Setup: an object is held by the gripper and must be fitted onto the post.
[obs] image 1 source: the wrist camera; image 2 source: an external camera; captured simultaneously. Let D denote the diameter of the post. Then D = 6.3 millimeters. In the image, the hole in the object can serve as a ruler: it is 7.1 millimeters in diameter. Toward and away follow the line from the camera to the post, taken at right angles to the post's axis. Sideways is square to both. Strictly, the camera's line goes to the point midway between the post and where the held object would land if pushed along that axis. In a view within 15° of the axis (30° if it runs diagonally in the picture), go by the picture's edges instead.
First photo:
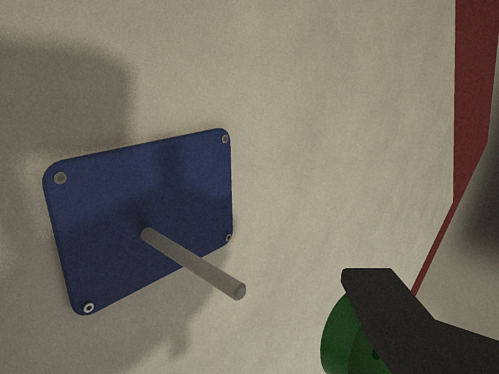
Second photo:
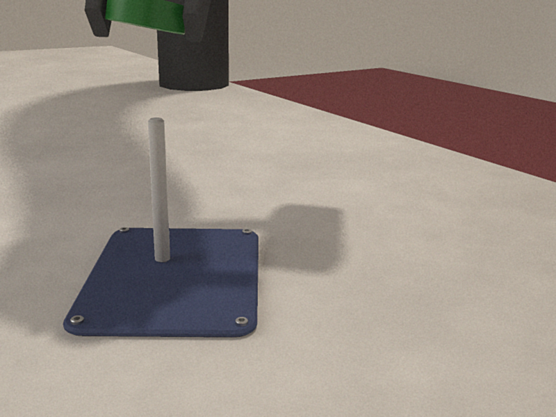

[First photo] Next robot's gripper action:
Tilt the object's back end 12 degrees away from the camera, pivoting on its leading end. Shift the object 6.9 mm down in the image and 7.2 mm toward the camera. Then guide it straight on.
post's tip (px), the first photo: (241, 293)
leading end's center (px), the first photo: (351, 331)
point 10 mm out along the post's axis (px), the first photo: (263, 307)
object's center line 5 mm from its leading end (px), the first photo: (366, 339)
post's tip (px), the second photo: (155, 118)
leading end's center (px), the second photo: (145, 26)
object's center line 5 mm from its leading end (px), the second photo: (147, 12)
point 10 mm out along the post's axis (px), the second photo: (154, 92)
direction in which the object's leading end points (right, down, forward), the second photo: [-0.18, 0.96, 0.22]
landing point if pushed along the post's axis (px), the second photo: (150, 124)
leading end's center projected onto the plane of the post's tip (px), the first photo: (261, 280)

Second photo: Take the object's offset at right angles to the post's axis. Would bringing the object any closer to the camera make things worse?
Yes
